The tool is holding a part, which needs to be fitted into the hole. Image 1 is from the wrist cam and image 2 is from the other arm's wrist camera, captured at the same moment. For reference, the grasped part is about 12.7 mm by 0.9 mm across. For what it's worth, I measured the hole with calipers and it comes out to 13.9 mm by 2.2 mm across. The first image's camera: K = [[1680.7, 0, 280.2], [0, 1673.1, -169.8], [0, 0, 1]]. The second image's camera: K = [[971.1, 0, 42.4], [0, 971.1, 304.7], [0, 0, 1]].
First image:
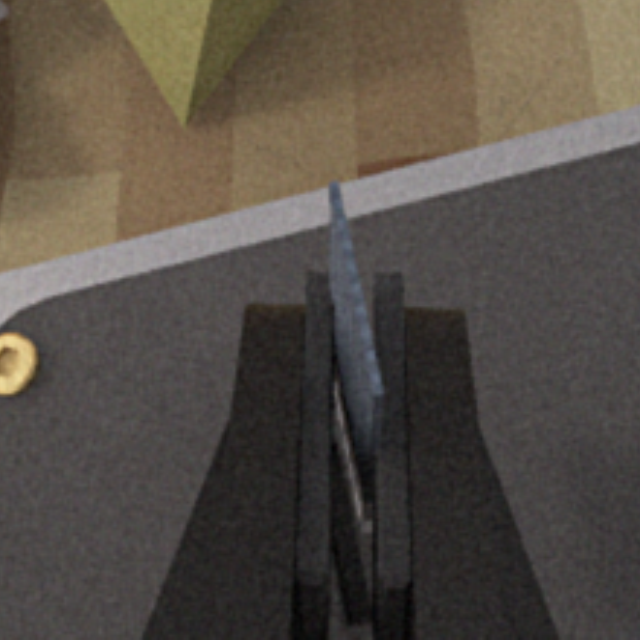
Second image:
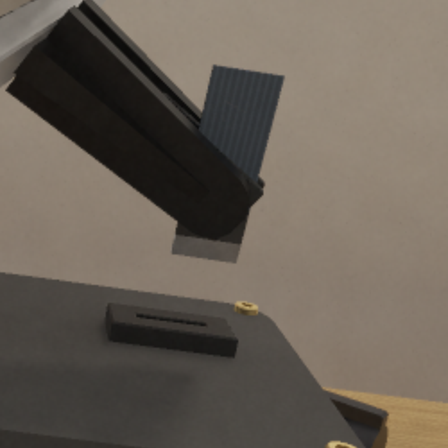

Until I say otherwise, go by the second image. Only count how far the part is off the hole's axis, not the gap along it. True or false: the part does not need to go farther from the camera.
False
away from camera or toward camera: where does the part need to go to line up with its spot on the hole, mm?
away from camera, 3.2 mm
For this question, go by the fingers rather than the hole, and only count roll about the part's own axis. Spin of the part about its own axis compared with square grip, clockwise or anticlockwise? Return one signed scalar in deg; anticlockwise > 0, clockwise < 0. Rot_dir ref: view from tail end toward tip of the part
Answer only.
12
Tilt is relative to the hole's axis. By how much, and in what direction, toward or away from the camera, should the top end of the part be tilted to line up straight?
10° away from the camera
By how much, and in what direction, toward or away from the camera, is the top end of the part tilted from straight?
10° toward the camera
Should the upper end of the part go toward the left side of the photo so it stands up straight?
Yes
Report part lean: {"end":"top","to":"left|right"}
{"end":"top","to":"right"}
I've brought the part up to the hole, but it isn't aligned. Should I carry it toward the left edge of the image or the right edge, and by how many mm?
The left edge, 3.8 mm
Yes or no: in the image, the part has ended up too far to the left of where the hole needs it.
No
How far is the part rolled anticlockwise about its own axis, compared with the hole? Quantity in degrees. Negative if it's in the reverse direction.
-1
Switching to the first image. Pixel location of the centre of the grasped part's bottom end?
(350, 444)
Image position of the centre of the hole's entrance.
(341, 531)
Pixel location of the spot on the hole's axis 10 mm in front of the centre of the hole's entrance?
(320, 510)
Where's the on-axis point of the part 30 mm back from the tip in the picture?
(354, 318)
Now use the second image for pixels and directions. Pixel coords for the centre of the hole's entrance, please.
(171, 319)
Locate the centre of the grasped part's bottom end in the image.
(203, 257)
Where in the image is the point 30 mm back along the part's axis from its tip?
(240, 105)
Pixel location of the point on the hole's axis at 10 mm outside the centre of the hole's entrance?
(180, 271)
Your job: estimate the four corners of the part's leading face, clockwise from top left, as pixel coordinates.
(170, 251), (235, 261), (236, 263), (170, 253)
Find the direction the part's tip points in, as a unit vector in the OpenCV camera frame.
[-0.14, 0.88, 0.45]
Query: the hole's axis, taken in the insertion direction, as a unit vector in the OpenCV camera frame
[-0.14, 0.95, 0.29]
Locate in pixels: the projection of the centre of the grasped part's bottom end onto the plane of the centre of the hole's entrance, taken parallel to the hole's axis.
(189, 328)
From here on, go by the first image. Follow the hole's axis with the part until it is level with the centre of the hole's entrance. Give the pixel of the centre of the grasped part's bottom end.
(378, 480)
